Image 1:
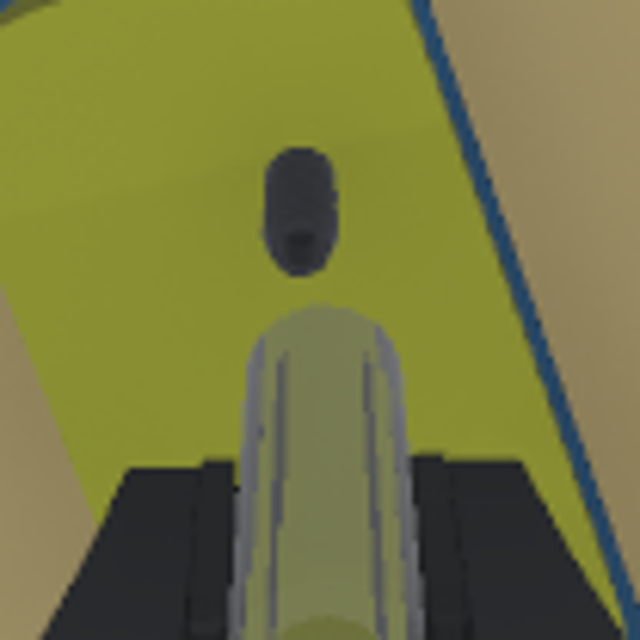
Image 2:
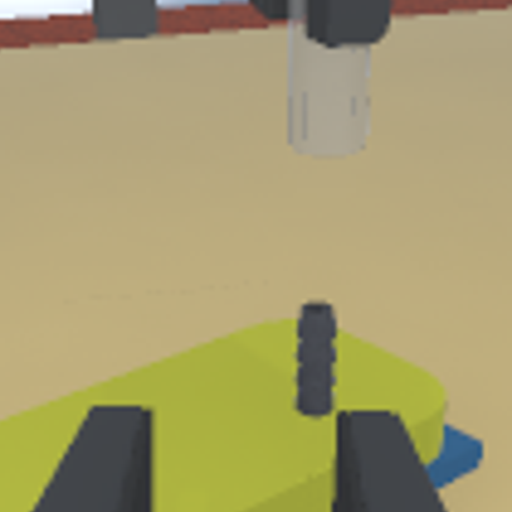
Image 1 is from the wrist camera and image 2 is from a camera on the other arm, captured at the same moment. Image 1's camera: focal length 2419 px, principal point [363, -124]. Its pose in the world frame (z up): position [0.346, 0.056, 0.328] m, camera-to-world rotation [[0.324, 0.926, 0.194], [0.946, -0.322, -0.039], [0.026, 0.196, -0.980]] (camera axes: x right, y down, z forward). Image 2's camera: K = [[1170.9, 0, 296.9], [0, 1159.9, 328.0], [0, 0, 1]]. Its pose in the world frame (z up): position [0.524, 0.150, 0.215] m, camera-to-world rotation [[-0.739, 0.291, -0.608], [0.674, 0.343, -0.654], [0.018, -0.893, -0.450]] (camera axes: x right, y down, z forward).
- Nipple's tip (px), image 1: [300, 248]
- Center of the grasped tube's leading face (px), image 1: [324, 377]
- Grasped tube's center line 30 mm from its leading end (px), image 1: [326, 576]
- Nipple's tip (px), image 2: [317, 308]
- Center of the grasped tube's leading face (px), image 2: [326, 145]
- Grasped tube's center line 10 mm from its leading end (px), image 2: [328, 76]
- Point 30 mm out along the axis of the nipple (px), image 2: [322, 120]
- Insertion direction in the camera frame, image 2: [-0.02, 0.89, 0.45]
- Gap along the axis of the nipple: 26.7 mm
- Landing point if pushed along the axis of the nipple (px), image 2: [321, 313]
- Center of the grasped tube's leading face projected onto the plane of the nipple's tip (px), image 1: [320, 248]

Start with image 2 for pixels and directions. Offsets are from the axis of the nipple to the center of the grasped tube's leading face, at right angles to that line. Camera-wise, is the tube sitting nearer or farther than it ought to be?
nearer

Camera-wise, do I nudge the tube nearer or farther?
farther

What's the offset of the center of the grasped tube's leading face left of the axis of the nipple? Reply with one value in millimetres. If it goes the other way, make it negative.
-0.7

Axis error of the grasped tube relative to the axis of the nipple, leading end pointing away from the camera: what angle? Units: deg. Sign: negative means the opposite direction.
0
